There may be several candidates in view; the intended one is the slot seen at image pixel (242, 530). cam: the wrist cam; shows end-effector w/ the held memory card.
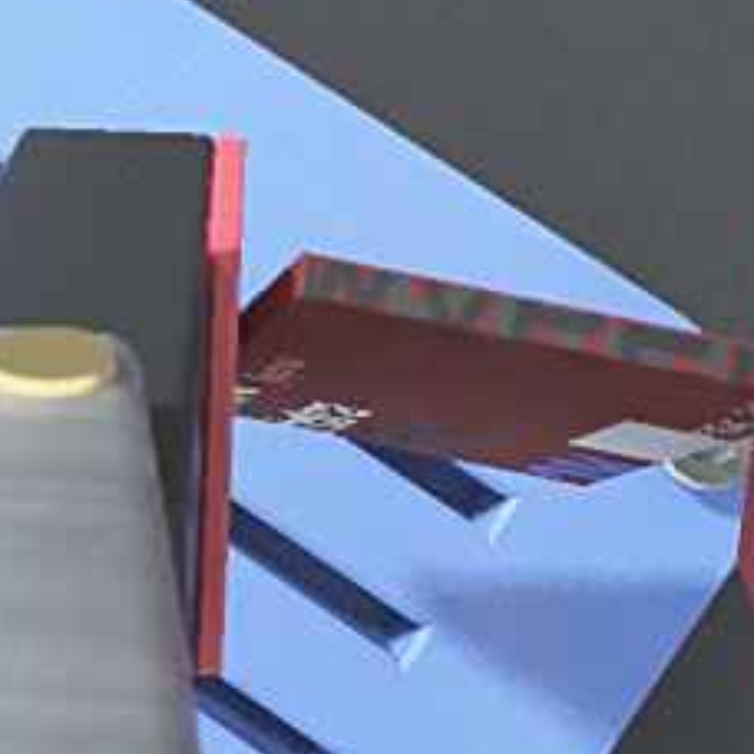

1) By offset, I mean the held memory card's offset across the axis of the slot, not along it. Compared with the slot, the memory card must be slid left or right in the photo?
Left

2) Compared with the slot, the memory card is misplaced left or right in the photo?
Right

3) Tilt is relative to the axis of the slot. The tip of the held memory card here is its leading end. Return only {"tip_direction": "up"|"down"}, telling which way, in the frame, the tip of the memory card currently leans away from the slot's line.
{"tip_direction": "down"}

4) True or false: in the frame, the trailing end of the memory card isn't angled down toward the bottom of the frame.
True

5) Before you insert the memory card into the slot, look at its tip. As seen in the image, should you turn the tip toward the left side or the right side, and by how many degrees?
The right side, 11 degrees

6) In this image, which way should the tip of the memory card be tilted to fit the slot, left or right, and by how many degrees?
Right, 11 degrees

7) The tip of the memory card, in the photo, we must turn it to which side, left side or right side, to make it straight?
right

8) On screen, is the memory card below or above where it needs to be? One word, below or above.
above

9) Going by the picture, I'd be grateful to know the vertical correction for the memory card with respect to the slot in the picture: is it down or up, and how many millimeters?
Down, 6.3 mm

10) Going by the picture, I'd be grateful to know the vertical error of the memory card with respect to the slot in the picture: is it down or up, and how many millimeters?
Up, 6.3 mm

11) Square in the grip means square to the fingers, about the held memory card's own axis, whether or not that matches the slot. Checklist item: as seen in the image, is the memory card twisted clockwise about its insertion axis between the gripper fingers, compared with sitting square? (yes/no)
Yes

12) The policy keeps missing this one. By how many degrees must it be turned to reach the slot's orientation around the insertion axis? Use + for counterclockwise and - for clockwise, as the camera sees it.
-23°

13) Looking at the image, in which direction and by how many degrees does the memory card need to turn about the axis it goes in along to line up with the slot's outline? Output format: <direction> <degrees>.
clockwise 23

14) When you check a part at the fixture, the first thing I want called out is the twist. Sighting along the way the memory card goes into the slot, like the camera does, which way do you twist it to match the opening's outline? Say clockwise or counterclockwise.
clockwise
